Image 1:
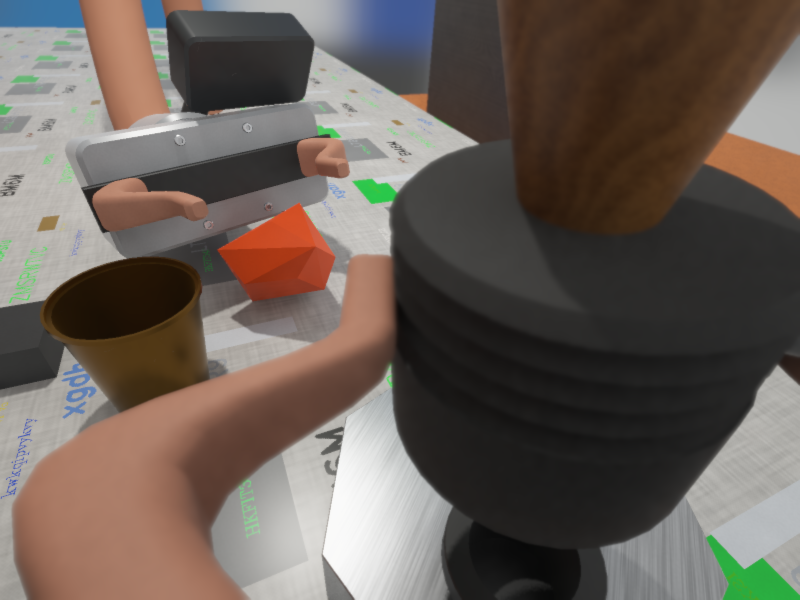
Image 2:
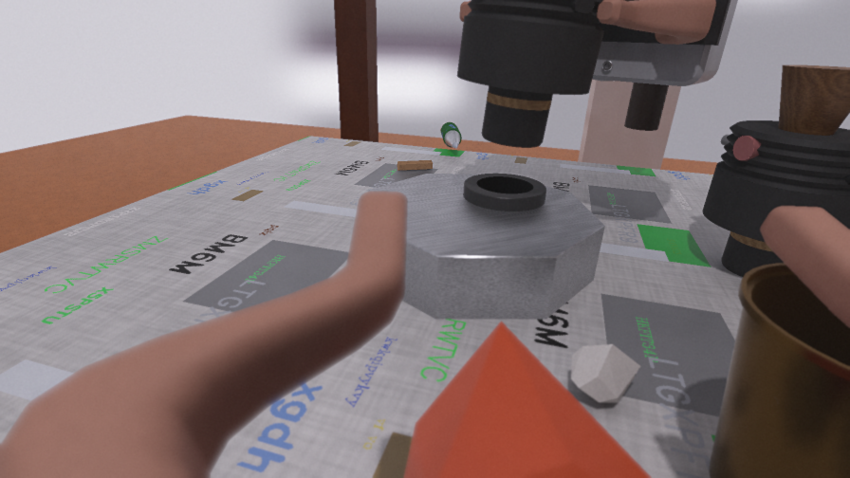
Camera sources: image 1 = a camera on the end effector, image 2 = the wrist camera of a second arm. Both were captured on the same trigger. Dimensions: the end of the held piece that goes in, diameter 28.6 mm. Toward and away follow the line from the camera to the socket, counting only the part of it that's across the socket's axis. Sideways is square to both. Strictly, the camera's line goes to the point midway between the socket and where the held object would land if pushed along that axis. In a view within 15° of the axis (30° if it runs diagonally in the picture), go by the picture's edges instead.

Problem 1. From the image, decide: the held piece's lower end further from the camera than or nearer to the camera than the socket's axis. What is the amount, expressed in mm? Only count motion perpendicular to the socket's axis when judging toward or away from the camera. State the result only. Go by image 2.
nearer, 10 mm
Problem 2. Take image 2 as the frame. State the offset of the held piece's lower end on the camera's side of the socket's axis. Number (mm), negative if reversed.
10
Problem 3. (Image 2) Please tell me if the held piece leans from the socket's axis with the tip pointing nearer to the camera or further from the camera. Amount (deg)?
further, 1°
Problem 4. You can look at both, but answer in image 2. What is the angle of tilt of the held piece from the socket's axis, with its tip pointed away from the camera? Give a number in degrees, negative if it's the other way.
1
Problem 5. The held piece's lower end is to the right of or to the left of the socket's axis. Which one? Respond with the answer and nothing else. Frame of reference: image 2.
right
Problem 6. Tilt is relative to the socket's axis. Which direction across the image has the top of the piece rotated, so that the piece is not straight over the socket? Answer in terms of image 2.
Right
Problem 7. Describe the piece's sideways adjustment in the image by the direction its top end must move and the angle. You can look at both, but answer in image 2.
Left, 4°
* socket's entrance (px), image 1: (523,550)
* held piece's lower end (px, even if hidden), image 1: (515,465)
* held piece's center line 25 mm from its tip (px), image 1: (532,400)
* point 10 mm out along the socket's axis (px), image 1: (532,532)
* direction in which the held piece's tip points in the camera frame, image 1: [0.02, 0.78, 0.63]
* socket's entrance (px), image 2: (504,184)
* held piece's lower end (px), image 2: (511,139)
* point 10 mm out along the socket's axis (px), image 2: (506,165)
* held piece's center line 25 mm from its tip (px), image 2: (521,84)
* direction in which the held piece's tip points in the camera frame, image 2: [-0.10, 0.89, 0.44]
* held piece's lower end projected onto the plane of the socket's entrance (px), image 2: (505,191)
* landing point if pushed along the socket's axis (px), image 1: (496,516)
